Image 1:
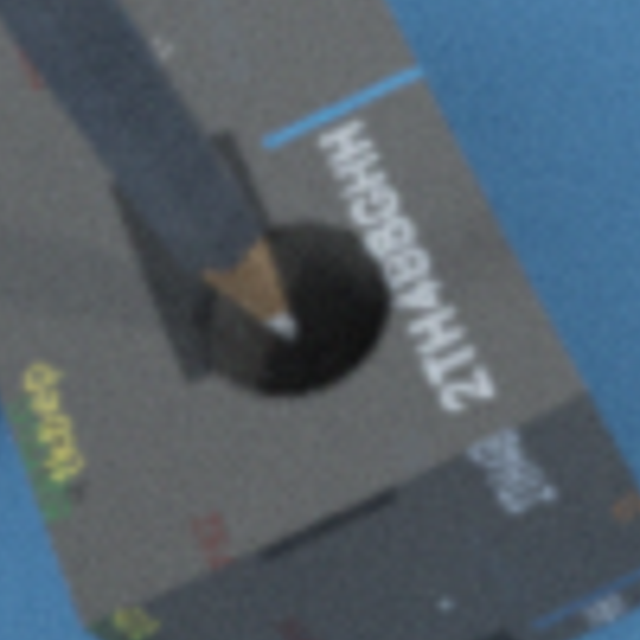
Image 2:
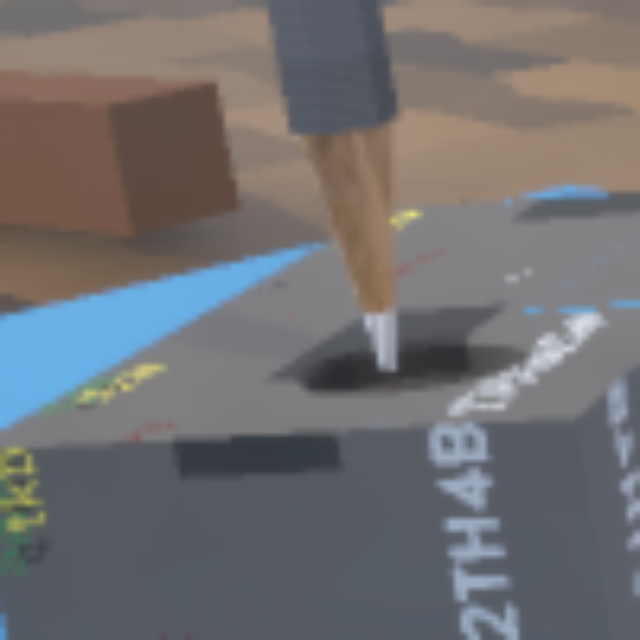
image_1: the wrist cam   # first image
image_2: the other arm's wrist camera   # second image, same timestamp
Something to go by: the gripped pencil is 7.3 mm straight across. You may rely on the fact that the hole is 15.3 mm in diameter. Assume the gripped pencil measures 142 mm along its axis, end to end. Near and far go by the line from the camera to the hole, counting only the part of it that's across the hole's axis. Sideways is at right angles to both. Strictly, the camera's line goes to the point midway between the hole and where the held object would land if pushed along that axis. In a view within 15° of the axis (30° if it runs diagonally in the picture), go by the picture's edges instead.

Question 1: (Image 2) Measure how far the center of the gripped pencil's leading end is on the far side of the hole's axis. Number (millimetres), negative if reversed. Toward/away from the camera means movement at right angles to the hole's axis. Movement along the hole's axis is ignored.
-1.4
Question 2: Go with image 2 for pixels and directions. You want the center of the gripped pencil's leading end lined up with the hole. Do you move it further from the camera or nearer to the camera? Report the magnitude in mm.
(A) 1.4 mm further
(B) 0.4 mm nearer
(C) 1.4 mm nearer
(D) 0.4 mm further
A
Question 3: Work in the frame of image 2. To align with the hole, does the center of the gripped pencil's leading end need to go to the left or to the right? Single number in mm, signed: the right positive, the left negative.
1.8
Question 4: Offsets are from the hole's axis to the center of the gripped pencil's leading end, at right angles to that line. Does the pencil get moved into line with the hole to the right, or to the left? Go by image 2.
right
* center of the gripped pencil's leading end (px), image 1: (288, 330)
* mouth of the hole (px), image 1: (293, 304)
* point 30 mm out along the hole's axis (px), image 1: (157, 109)
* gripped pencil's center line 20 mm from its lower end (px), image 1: (199, 209)
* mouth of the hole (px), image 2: (414, 364)
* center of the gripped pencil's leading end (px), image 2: (388, 370)
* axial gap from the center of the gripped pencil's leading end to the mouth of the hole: 0.2 mm
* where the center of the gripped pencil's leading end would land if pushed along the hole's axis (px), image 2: (388, 372)
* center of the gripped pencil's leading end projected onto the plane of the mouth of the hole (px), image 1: (288, 331)
